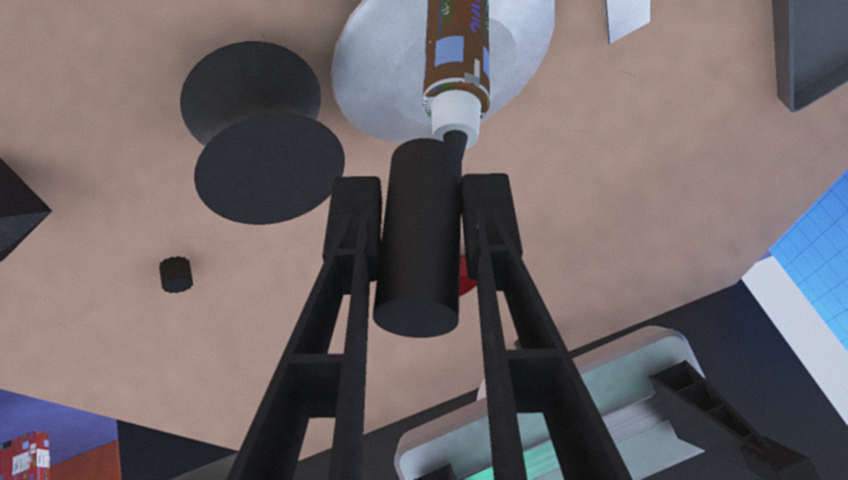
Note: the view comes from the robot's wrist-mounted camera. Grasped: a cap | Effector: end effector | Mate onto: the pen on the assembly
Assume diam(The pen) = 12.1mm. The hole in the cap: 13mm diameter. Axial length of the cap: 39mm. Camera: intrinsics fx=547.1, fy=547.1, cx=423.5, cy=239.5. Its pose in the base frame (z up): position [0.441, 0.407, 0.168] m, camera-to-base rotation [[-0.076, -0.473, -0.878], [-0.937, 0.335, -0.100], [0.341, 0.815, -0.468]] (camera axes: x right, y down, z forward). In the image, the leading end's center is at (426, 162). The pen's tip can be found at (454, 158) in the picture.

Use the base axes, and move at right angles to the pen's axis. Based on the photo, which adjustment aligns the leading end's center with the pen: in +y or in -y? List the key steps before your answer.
Move right ≈ 6.5 mm, along [-0.07, -0.92, 0.38]
Move away from the camera ≈ 2.7 mm, along [-1.00, 0.04, -0.07]
y: 6.5 × -0.92 + 2.7 × 0.04 = -5.9 mm
Answer: -y

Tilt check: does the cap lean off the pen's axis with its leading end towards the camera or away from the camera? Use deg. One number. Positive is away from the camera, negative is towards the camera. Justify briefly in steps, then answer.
Leading end at (426, 162)
30 mm back along its center line: (418, 276)
If it were straight, that would be at (420, 287)
The difference has a component of 8.9 px towards the camera
At about 1.78 px/mm, that's 8.9 / 1.78 = 5.0 mm
Its rear end leans asin(5.0 / 30) = 10° that way, so its leading end points away from the camera
Answer: 10

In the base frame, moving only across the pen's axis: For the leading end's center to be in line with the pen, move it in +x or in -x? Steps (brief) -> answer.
Move right ≈ 6.5 mm, along [-0.07, -0.92, 0.38]
Move away from the camera ≈ 2.7 mm, along [-1.00, 0.04, -0.07]
x: 6.5 × -0.07 + 2.7 × -1.0 = -3.2 mm
Answer: -x

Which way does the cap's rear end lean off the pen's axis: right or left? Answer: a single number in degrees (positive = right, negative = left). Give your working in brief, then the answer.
Leading end at (426, 162)
30 mm back along its center line: (418, 276)
If it were straight, that would be at (420, 287)
The difference has a component of 1.9 px left
At about 5.02 px/mm, that's 1.9 / 5.02 = 0.4 mm
Its rear end leans asin(0.4 / 30) = 1° that way, so its leading end points right
Answer: -1

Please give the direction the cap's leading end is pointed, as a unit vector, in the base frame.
[-0.11, -0.38, -0.92]

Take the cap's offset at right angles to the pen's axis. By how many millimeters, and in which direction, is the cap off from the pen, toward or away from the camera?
2.7 mm toward the camera

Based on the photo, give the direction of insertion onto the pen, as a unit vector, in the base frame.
[0.05, -0.38, -0.92]

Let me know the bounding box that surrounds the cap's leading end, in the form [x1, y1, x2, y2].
[391, 136, 462, 185]

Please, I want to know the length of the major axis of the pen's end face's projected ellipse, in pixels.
16

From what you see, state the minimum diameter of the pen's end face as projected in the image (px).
9

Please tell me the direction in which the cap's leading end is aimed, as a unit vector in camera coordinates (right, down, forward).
[0.05, -0.82, 0.57]

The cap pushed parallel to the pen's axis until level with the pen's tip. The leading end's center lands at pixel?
(427, 151)

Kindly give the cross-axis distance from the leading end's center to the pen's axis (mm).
7.0
